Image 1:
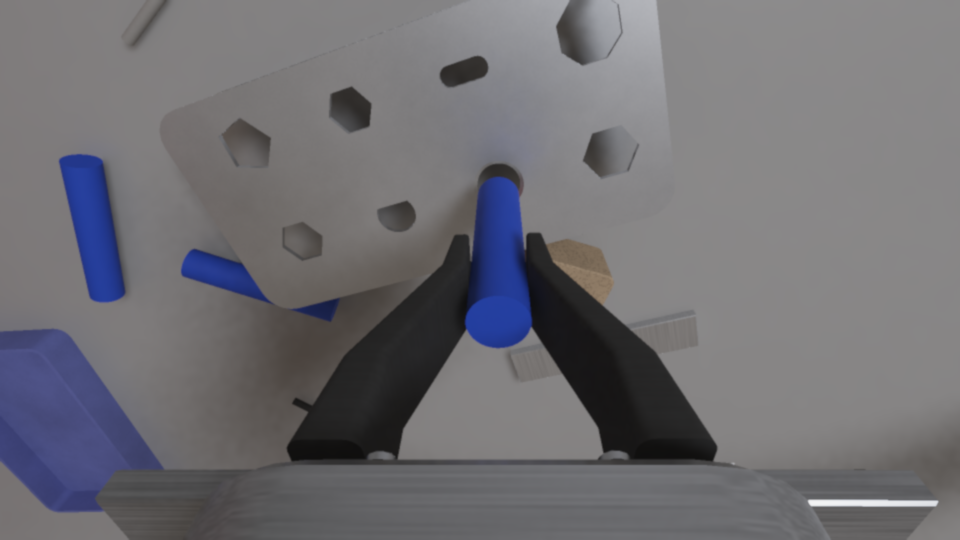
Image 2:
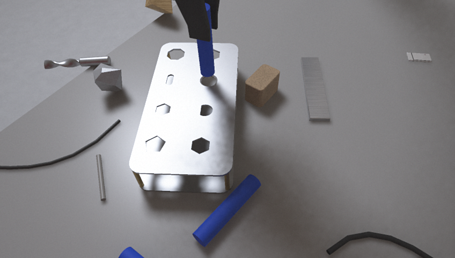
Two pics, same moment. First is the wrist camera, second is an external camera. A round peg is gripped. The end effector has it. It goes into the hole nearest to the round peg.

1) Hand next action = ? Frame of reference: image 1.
It's lined up and straight, so push it straight in.
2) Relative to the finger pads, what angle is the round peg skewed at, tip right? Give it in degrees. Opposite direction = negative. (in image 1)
0
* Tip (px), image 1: (498, 196)
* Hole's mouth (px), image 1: (498, 185)
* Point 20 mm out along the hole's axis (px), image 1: (498, 203)
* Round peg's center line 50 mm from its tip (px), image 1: (498, 258)
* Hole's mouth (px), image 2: (208, 80)
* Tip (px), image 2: (207, 72)
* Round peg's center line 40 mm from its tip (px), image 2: (204, 43)
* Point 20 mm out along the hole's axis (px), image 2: (207, 67)
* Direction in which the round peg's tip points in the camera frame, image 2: [0.03, 0.62, 0.79]
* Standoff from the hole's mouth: 13.1 mm
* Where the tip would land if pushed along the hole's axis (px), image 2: (208, 80)
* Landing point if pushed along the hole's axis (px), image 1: (498, 185)
